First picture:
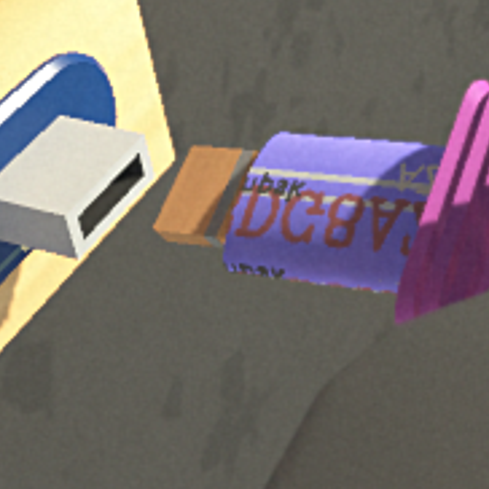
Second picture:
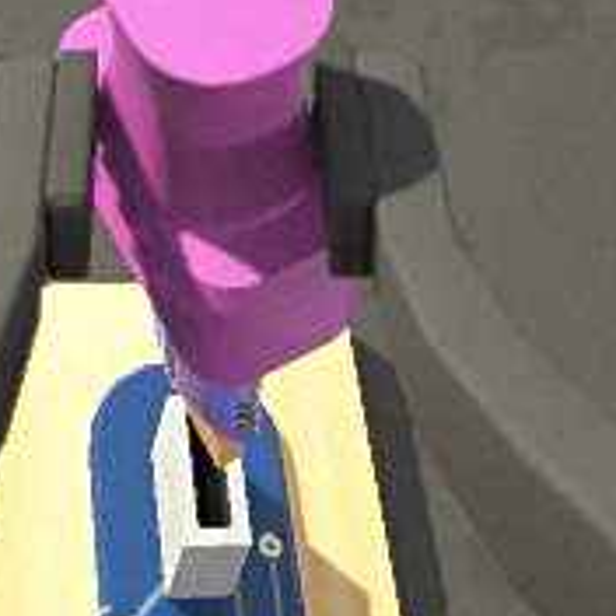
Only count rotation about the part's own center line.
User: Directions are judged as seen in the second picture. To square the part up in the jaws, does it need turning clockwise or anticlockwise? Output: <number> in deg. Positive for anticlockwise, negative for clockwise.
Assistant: -27

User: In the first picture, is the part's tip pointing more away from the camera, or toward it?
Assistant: away

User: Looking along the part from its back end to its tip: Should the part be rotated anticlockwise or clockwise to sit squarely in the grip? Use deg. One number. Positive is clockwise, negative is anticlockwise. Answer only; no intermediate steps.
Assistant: 27

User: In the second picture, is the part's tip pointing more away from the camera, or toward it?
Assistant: away
